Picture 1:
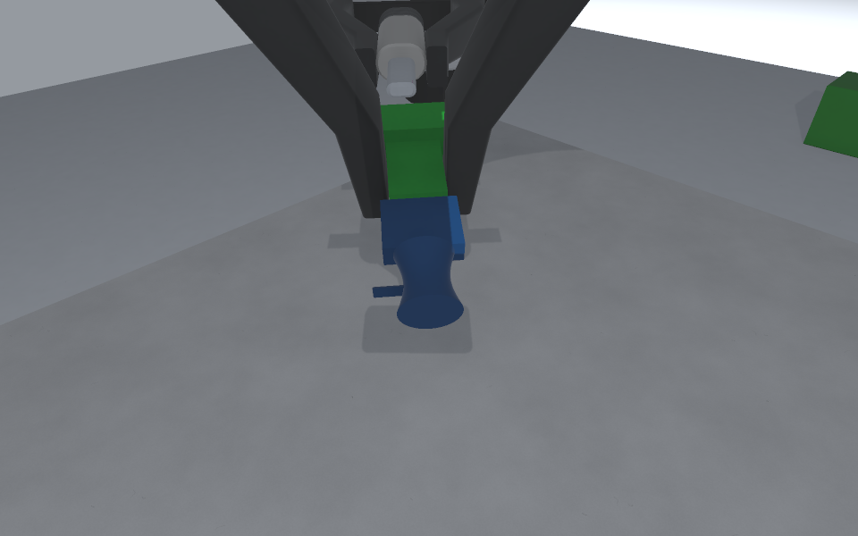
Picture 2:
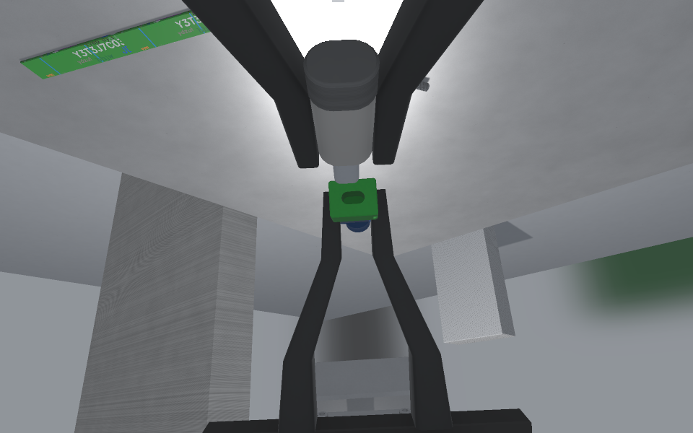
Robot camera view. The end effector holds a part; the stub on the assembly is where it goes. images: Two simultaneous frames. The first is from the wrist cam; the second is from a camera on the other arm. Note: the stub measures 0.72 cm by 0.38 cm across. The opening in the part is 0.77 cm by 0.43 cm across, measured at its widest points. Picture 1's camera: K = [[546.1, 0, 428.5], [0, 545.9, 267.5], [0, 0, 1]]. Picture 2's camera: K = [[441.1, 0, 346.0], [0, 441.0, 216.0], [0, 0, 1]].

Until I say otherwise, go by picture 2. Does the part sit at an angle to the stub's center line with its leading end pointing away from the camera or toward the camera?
toward

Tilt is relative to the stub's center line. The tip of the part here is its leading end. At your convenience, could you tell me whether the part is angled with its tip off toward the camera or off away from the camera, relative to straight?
Toward

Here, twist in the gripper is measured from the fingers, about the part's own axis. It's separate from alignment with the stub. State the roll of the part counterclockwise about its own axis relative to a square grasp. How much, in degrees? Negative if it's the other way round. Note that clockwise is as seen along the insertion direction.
-1

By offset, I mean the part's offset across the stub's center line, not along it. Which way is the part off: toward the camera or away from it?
Away from the camera, 1.1 mm.

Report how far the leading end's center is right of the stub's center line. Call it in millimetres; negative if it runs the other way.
1.8

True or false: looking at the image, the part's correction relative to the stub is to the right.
False
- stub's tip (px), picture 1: (401, 91)
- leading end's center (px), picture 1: (410, 128)
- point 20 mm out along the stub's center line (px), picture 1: (401, 129)
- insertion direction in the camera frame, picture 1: [-0.04, -0.65, 0.76]
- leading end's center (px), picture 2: (353, 197)
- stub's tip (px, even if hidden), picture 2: (346, 178)
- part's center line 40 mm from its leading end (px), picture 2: (357, 218)
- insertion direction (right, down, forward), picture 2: [-0.02, -0.34, -0.94]
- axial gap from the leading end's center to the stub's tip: 17.4 mm
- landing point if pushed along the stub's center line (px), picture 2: (352, 175)
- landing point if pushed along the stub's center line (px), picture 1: (409, 95)

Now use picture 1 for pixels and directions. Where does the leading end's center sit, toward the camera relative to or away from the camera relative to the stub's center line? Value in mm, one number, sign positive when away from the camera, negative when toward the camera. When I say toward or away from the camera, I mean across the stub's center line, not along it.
1.0
